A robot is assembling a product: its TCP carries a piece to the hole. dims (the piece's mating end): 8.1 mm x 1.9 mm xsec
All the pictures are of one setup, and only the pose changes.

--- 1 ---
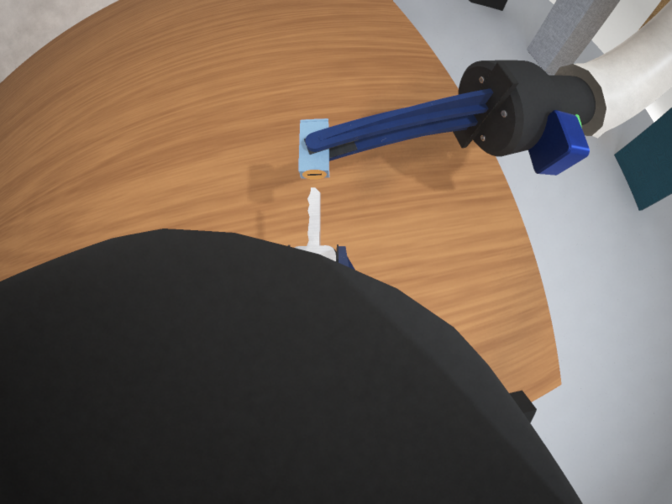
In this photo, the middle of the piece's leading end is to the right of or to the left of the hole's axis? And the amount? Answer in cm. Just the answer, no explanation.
0.1 cm left
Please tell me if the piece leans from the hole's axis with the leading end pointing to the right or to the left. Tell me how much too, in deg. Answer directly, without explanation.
0.7° right
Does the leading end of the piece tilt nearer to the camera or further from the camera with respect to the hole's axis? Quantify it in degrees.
5.0° nearer
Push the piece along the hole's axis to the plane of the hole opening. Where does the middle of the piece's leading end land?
[313, 173]
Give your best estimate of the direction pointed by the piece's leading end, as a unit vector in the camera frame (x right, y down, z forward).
[-0.01, -1.00, 0.04]

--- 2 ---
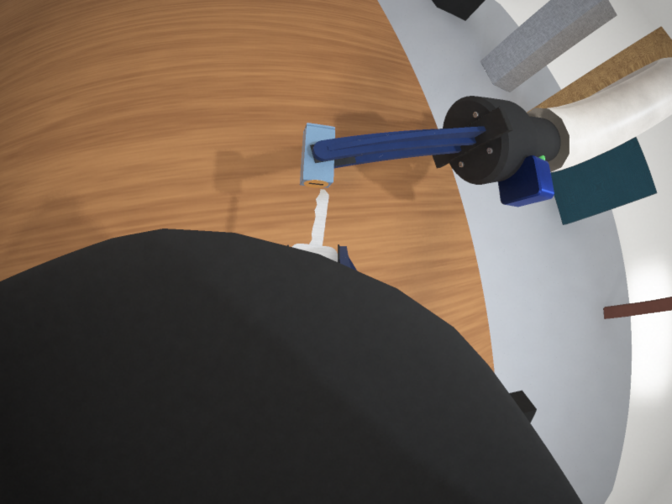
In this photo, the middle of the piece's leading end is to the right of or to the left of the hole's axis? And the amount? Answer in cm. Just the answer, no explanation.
0.4 cm right
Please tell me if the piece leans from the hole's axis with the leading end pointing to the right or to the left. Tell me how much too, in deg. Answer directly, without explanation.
5.7° right
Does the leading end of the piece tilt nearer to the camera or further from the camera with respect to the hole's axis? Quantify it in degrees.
3.9° further
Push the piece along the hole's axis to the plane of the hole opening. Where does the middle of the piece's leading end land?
[322, 186]
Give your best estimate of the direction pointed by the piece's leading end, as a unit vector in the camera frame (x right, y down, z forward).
[0.11, -0.98, 0.14]

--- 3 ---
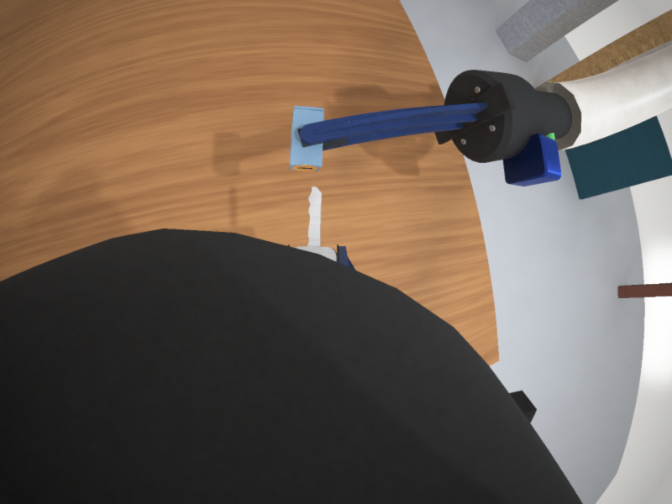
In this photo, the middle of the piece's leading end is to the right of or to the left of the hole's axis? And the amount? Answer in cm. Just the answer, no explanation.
0.5 cm right
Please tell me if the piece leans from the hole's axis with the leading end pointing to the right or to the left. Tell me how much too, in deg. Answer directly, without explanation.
0.0°
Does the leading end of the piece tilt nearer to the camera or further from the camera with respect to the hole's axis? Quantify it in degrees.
0.0°
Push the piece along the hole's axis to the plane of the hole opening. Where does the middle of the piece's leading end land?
[314, 168]
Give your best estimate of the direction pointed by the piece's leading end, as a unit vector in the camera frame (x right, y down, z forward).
[0.02, -1.00, -0.05]

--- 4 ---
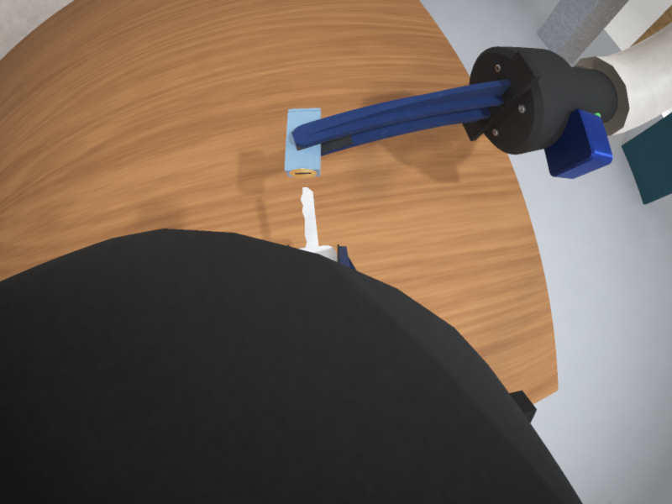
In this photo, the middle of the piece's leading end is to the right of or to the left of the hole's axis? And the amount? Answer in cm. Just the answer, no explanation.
0.1 cm right
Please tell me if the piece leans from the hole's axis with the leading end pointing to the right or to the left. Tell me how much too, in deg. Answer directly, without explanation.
6.8° left
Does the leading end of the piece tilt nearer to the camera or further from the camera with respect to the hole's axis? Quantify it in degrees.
6.8° nearer
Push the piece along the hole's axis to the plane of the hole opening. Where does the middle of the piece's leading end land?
[305, 180]
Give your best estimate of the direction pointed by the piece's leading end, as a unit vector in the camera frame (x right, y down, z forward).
[-0.11, -0.99, -0.09]

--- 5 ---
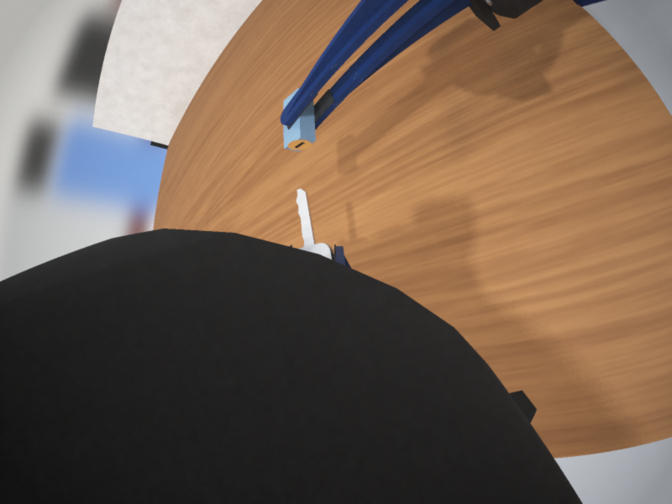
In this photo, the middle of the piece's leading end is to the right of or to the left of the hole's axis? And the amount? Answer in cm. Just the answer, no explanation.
0.1 cm left
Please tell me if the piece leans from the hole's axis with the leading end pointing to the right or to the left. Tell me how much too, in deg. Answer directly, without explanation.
5.7° left
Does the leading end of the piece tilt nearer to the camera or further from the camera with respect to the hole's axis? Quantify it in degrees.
0.9° further
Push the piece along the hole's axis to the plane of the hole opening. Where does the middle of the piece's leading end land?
[297, 145]
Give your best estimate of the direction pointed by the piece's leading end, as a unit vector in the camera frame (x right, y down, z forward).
[-0.18, -0.98, 0.05]

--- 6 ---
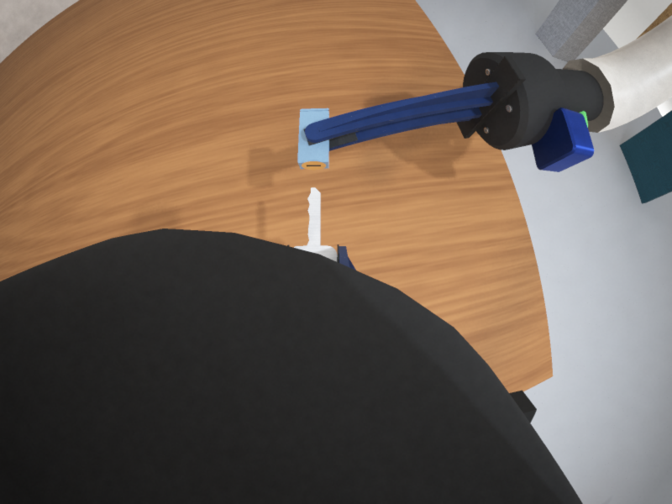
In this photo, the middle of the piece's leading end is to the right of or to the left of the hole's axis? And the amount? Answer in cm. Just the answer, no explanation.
0.0 cm
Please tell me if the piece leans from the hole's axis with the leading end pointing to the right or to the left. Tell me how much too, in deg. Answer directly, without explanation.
0.0°
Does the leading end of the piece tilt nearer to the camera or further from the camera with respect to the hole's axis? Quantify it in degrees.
0.0°
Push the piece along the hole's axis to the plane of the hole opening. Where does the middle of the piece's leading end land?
[313, 165]
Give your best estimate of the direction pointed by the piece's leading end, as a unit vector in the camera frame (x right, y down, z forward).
[-0.01, -1.00, 0.04]

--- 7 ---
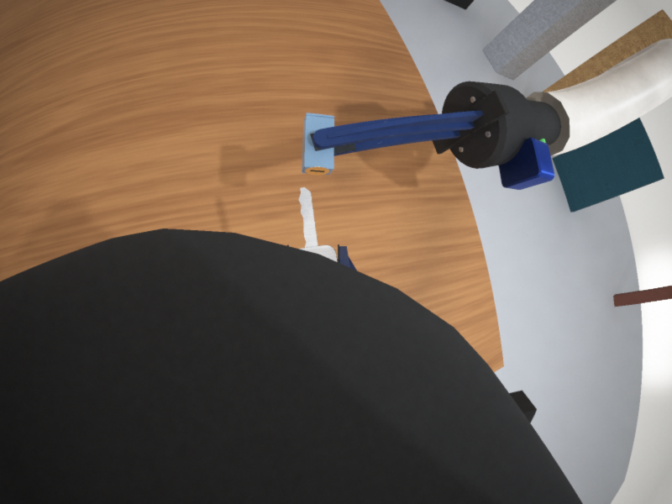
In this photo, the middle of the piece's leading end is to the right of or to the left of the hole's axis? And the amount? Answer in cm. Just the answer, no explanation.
0.8 cm left
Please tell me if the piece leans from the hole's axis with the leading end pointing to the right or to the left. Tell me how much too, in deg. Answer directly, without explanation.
8.2° left
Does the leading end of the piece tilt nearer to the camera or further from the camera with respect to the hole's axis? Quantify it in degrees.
7.3° nearer
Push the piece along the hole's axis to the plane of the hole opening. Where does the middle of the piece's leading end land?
[303, 166]
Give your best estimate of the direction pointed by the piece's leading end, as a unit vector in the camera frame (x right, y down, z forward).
[-0.13, -0.99, -0.10]

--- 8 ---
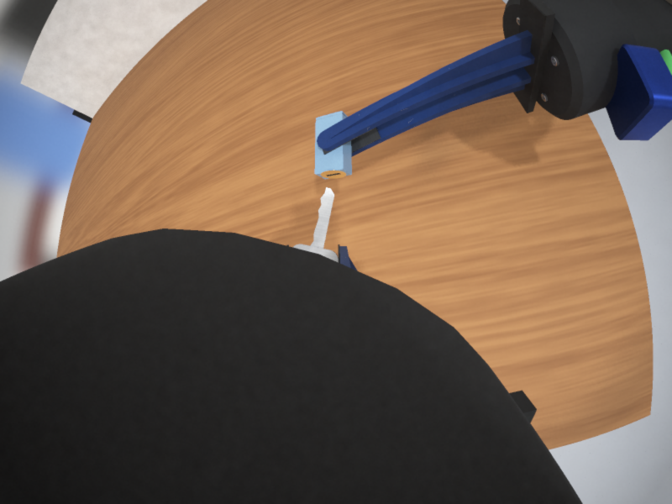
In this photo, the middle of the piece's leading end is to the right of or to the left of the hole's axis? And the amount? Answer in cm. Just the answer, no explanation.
0.3 cm left
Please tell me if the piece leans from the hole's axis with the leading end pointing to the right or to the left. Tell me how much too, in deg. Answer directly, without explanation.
12.1° right
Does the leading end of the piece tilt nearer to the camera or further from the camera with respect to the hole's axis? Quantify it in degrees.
7.4° nearer
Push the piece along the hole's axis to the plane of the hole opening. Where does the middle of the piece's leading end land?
[328, 175]
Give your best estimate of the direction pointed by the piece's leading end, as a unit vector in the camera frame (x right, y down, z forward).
[0.20, -0.98, -0.09]
